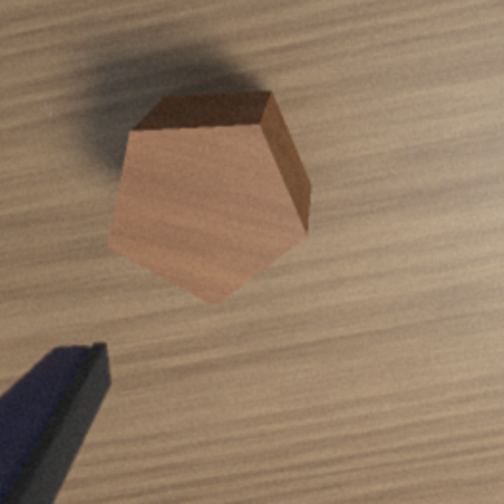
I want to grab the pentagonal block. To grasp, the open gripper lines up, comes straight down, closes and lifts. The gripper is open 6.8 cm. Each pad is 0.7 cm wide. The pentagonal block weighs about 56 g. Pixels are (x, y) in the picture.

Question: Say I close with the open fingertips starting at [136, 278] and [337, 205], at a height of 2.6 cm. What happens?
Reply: It's held firmly, and lifts cleanly.
